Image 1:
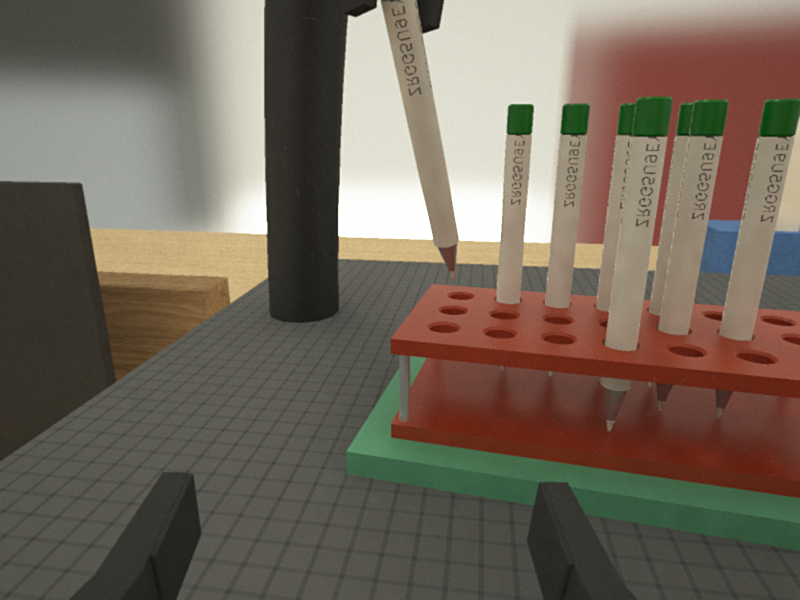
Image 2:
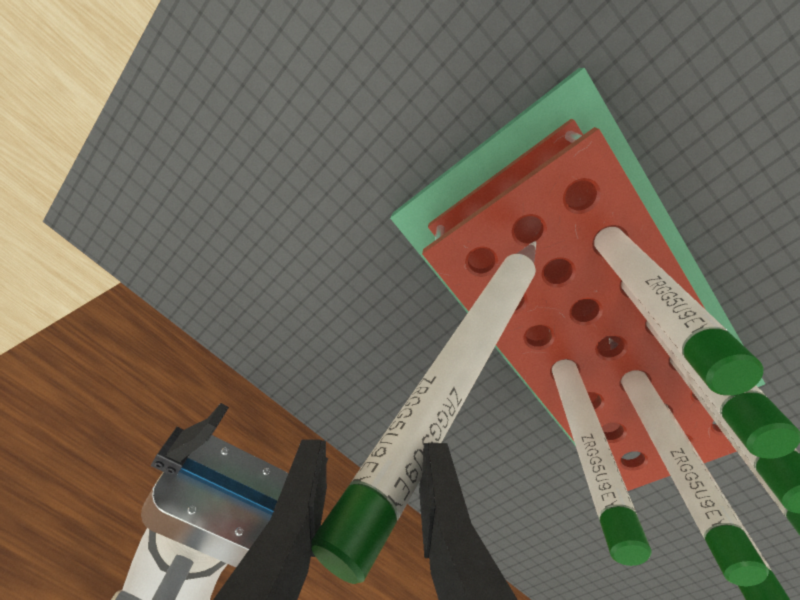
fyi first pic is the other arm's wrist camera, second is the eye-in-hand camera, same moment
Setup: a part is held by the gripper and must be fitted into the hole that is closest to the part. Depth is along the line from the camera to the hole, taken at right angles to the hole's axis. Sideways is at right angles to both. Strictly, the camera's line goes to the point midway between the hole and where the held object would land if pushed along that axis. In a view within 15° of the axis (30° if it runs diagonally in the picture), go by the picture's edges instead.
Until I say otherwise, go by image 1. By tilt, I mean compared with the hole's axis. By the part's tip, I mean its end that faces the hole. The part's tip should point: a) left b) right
a
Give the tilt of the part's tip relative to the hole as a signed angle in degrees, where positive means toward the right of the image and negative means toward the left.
+11°
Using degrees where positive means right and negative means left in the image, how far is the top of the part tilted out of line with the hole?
-11°
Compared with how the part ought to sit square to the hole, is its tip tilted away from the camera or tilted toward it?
Away from the camera
